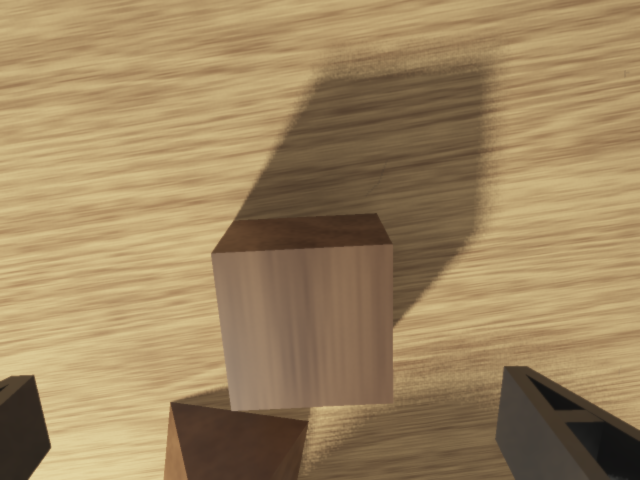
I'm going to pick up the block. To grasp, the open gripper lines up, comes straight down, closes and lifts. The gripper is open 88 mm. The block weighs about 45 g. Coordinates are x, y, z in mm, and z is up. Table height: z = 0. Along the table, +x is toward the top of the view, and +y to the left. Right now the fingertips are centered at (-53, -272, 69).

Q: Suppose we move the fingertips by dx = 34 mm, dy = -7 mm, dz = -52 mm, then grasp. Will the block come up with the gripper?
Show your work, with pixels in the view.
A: Open fingertips: (154, 185) and (467, 179)
Their height above the table: 17 mm
Way in: clear.
Between the pads: nothing. They close 5 mm to the side of it.
Answer: No.

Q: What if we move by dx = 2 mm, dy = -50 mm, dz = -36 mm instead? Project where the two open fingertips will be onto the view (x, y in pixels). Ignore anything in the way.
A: (306, 315) and (632, 309)

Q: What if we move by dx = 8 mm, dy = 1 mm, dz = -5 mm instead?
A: (45, 362) and (491, 354)

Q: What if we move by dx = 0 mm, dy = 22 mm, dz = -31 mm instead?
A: (26, 332) and (366, 326)

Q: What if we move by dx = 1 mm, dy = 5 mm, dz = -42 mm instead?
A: (110, 308) and (423, 303)

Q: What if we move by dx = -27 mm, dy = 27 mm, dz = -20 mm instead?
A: (2, 450) and (349, 444)
